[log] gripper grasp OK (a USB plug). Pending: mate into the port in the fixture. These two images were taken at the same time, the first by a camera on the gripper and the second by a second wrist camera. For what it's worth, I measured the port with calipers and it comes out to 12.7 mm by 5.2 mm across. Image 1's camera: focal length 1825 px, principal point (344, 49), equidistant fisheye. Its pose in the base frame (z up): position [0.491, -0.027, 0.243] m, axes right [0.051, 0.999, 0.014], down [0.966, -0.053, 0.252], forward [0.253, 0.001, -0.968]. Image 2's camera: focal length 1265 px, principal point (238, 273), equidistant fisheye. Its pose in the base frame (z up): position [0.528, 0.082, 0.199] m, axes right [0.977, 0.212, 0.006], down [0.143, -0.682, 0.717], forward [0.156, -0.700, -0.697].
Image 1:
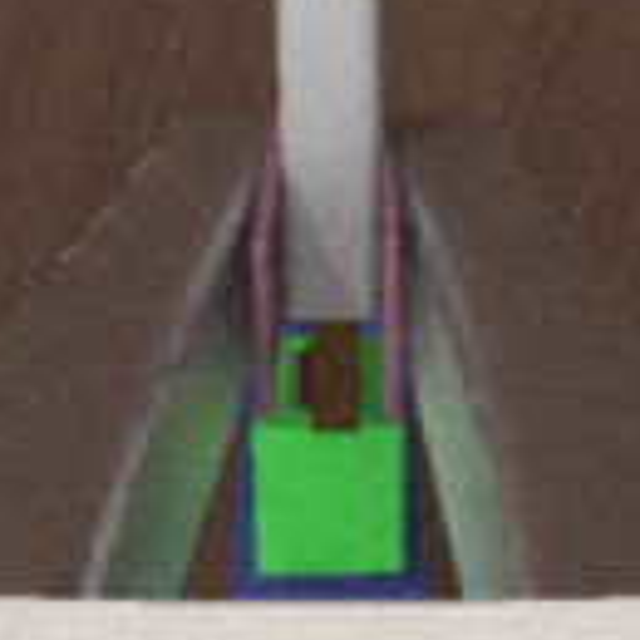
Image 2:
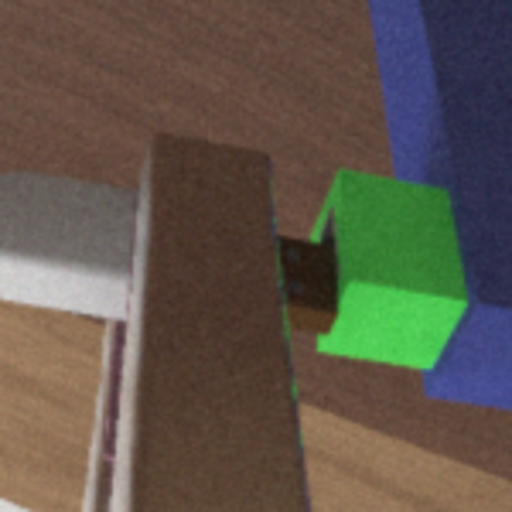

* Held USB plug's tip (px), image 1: (335, 406)
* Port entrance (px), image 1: (326, 378)
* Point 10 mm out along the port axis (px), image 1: (325, 283)
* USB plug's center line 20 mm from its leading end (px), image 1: (332, 206)
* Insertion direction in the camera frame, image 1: [0.01, 0.97, 0.25]
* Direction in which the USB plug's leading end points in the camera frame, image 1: [0.01, 0.97, 0.25]
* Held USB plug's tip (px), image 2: (332, 290)
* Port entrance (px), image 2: (328, 257)
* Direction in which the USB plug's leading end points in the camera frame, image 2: [0.97, 0.17, 0.19]
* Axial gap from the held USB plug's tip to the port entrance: 0.02 cm
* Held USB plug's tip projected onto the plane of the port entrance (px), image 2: (333, 290)
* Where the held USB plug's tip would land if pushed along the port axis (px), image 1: (335, 408)
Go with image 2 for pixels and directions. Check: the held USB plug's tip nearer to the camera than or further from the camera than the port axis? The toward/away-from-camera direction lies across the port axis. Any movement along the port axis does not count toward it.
Nearer
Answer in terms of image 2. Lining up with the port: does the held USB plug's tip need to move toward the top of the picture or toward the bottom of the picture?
Up
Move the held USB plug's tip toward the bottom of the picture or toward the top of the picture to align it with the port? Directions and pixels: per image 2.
Up
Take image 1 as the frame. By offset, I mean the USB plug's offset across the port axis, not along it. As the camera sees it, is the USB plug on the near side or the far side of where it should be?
the near side
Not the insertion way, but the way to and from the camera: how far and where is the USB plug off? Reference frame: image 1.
6.6 mm too close to the camera
